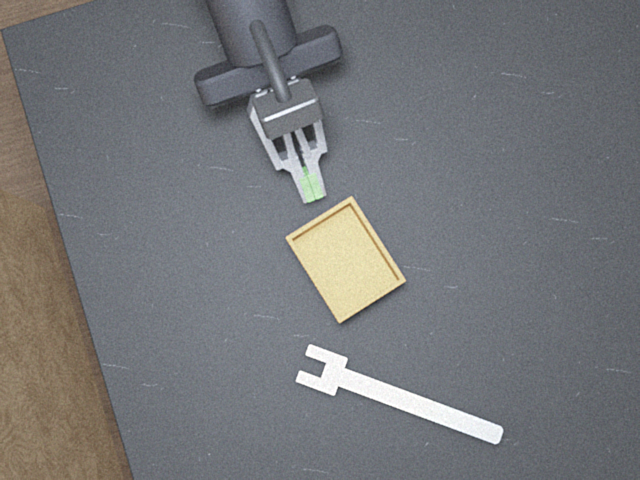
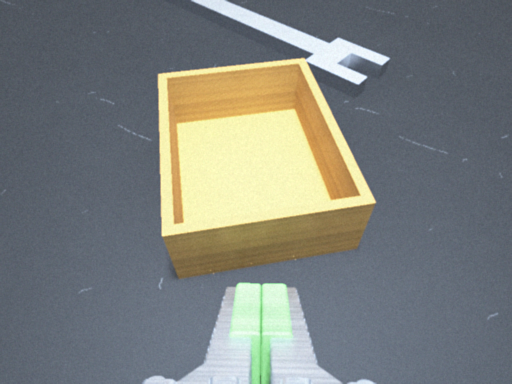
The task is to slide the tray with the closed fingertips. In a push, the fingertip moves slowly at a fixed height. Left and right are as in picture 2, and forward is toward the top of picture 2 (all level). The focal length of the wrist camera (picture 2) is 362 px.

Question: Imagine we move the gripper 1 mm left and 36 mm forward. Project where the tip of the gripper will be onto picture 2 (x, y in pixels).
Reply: [259, 227]

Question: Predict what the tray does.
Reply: It slides along with almost no turn.

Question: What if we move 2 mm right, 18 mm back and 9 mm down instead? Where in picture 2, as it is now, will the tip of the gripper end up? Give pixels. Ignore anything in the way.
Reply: [266, 373]
